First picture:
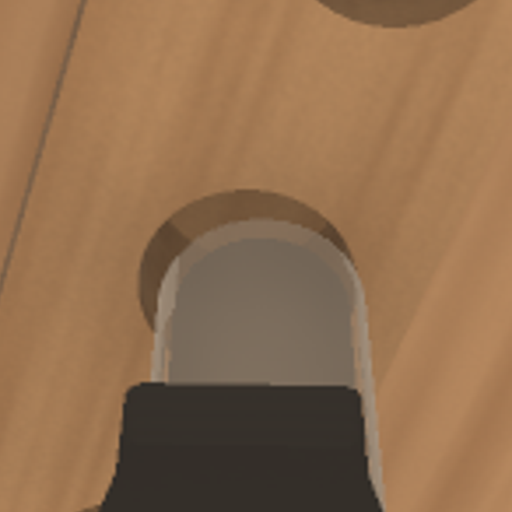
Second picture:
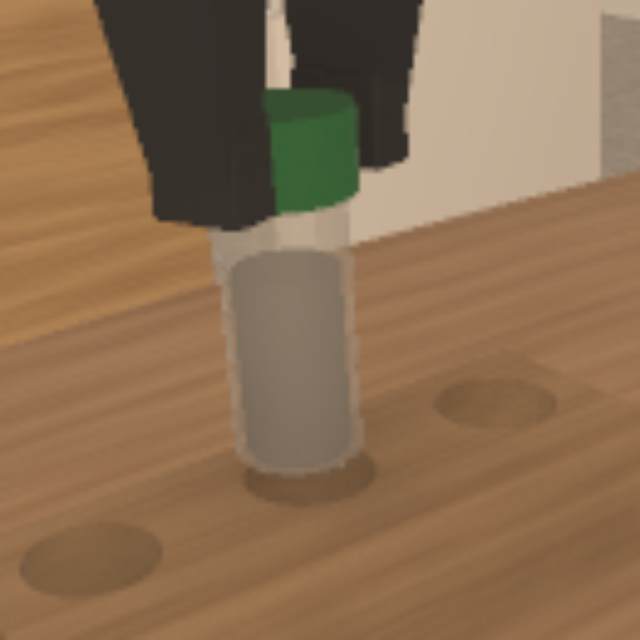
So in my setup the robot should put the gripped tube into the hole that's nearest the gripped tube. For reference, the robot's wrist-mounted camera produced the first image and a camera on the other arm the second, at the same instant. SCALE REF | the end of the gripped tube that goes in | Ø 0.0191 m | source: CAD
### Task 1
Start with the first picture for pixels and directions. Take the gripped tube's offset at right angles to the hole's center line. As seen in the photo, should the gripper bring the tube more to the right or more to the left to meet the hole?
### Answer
It should bring it more to the left.

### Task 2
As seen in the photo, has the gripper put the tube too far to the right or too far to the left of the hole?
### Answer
It has put it too far to the right.

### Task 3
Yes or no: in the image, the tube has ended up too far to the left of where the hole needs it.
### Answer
No
